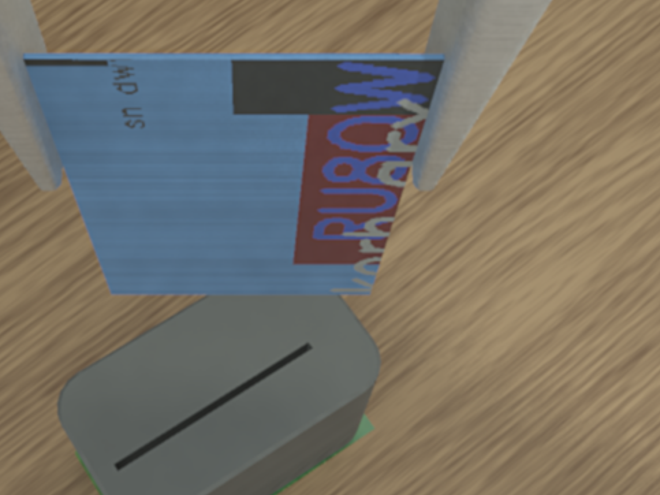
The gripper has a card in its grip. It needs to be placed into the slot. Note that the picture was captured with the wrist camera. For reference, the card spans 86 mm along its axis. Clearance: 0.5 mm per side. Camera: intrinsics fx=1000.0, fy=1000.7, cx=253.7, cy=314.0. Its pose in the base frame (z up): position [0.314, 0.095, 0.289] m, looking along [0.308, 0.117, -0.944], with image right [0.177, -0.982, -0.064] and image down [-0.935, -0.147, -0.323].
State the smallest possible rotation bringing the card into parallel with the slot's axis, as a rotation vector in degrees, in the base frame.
[0, 2, 0]

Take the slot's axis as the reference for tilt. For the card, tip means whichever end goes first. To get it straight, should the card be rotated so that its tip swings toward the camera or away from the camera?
Toward the camera

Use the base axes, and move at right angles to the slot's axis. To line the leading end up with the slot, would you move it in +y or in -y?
+y

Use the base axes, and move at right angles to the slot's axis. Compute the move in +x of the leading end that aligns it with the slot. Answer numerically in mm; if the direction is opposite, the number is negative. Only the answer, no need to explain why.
-14.5

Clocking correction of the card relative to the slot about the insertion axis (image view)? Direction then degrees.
CCW 33 deg

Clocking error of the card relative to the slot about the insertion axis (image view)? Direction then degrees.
CW 33 deg

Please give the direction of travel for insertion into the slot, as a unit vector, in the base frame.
[-0.05, 0.06, -1.00]

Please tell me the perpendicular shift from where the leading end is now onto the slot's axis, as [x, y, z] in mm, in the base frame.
[-14.5, 3.8, 1.0]

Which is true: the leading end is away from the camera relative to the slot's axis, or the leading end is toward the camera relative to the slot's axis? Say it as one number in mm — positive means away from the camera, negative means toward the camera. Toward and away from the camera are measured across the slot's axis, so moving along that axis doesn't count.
+13.1

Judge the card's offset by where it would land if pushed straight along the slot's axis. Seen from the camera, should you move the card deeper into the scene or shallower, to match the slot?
Shallower

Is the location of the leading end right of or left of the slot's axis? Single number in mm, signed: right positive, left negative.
+7.4

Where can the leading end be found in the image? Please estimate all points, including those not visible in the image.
[240, 292]

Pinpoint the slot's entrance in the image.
[215, 405]

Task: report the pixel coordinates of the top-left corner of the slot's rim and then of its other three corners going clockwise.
[115, 463], [307, 342], [311, 349], [119, 470]

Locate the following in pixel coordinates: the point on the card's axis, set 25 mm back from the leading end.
[239, 245]

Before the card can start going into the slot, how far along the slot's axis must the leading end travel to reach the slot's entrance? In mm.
36.6 mm

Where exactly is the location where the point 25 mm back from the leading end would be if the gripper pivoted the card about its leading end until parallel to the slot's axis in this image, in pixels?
[239, 241]

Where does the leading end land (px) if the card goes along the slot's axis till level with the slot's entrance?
[242, 350]
